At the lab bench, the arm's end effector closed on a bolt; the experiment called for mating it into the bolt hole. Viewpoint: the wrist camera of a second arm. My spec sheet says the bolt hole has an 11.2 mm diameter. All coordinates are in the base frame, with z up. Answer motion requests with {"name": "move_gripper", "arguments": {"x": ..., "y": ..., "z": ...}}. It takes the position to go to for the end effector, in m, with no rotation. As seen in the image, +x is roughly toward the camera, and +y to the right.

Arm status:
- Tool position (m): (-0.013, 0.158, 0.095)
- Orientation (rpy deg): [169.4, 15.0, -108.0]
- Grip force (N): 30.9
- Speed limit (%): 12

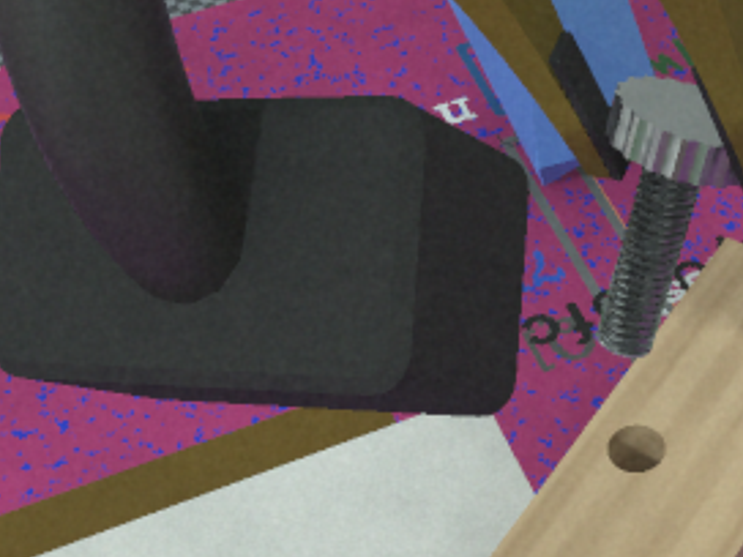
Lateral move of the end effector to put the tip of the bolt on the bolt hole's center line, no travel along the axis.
{"name": "move_gripper", "arguments": {"x": -0.016, "y": 0.159, "z": 0.095}}
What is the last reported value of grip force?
30.9 N
